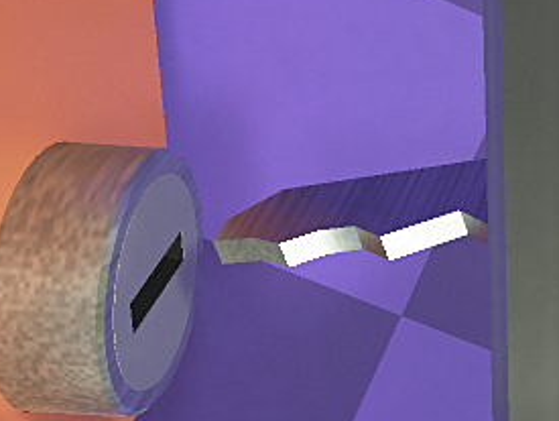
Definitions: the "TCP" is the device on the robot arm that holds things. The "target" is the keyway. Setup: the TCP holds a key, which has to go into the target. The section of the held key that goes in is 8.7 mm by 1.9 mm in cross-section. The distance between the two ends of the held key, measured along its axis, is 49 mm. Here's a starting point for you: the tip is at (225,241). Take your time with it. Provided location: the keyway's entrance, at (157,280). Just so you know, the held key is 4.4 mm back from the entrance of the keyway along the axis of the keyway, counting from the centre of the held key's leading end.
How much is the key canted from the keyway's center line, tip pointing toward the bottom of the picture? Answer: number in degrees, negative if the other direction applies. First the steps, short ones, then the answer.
Tip at (225,241)
10 mm back along its center line: (361,221)
If it were straight, that would be at (371,250)
The difference has a component of 27.9 px toward the top of the picture
At about 14.9 px/mm, that's 27.9 / 14.9 = 1.9 mm
Its tail end leans asin(1.9 / 10) = 11° that way, so its tip points toward the bottom of the picture
Answer: 11
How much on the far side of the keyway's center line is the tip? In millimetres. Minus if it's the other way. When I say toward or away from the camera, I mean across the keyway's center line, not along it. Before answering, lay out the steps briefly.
Tip at (225,241), keyway at (157,280)
Gap along the axis ≈ 4.4 mm
Pushed straight in, it lands at (160,237)
Its miss has a component of 3.2 px nearer to the camera
Scale that way ≈ 5.33 px/mm
Offset = 3.2 / 5.33 = 0.6 mm
Answer: -0.6
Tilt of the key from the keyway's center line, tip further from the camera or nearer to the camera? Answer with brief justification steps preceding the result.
If it were straight, the key would be seen about 72° from end-on
It's seen about 61° from end-on
Its tail end leans 72 - 61 = 11° nearer to the camera, so its tip points further from the camera
Answer: Further
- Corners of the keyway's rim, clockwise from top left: (180,230), (183,259), (132,334), (129,304)
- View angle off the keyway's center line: 70°
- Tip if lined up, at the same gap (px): (222,284)
